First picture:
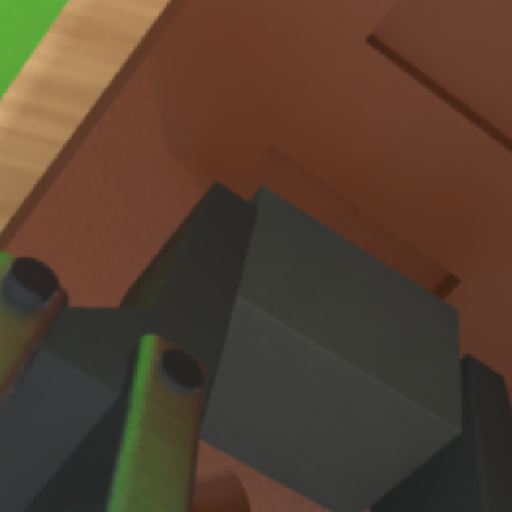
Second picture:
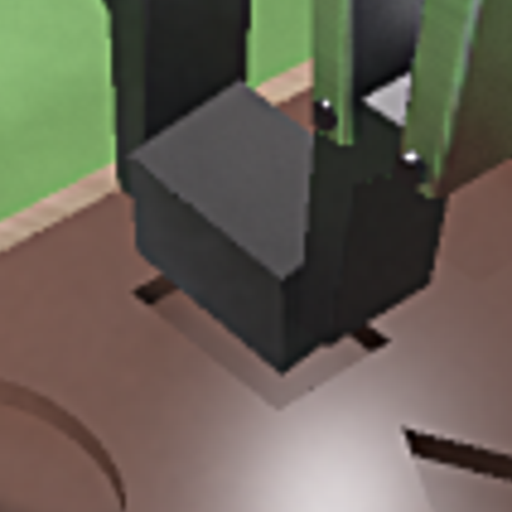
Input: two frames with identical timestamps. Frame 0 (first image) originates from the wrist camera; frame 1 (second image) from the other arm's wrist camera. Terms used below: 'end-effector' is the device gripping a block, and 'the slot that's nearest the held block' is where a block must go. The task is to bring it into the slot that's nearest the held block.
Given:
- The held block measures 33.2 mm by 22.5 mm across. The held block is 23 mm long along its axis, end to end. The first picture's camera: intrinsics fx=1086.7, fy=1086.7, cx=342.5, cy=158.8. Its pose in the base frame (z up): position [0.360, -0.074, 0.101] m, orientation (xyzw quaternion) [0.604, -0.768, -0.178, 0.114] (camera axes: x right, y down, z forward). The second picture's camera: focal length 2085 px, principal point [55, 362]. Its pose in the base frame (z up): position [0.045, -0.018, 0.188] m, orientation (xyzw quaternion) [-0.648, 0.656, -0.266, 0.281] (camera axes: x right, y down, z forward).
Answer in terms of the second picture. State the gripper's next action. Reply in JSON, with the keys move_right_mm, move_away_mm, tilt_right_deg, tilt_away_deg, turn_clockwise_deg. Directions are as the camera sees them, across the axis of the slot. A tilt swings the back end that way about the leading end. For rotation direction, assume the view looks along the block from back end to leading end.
{"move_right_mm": 0.0, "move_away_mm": -0.5, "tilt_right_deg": 3, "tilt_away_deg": 8, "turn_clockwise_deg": 0}
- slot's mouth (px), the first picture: [318, 271]
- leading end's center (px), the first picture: [314, 298]
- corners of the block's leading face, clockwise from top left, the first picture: [262, 184], [458, 310], [360, 398], [172, 286]
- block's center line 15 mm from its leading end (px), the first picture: [304, 374]
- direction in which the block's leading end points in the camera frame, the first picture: [0.07, -0.54, 0.84]
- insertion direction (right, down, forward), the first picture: [0.04, -0.41, 0.91]
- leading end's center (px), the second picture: [261, 274]
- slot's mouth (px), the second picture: [259, 316]
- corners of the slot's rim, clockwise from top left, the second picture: [130, 291], [241, 229], [391, 341], [277, 411]
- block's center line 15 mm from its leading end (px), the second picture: [260, 210]
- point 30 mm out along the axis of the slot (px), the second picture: [268, 167]
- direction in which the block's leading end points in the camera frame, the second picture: [0.09, 0.61, 0.79]
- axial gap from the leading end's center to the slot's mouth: 8.4 mm
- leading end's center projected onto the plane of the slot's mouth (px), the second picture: [259, 314]
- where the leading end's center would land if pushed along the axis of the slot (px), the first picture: [318, 268]
